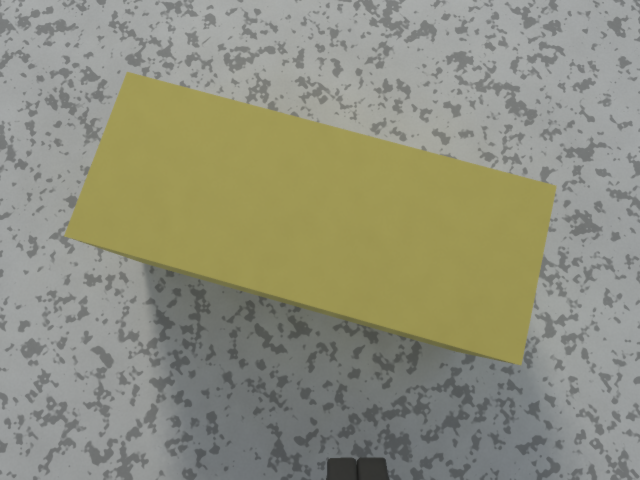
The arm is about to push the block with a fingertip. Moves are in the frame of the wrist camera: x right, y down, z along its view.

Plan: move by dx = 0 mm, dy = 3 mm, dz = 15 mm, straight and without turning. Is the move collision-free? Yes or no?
Yes
